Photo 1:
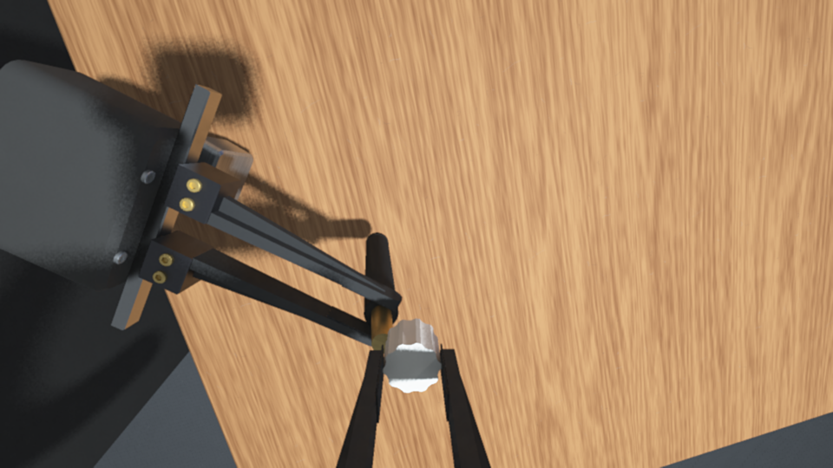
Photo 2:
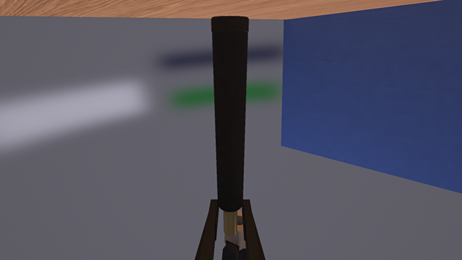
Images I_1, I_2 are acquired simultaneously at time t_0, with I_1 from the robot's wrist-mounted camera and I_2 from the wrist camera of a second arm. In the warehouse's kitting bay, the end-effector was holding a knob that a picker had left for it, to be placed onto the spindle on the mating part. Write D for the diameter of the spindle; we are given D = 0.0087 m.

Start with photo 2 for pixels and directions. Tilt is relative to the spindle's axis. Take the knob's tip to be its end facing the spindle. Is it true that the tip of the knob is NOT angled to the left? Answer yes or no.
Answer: yes
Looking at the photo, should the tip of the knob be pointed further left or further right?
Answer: It should be pointed further left.
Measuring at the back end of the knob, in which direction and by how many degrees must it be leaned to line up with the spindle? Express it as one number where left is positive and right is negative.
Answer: -3°
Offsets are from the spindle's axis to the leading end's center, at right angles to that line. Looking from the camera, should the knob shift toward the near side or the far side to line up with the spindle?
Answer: Near side
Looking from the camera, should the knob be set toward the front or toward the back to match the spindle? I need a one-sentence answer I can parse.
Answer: It should be set toward the front.
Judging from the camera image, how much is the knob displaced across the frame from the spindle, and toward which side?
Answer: 6 mm toward the right
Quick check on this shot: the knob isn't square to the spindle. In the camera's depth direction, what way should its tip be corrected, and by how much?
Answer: Toward the camera, 5°
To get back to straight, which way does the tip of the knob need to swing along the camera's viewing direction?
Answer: Toward the camera
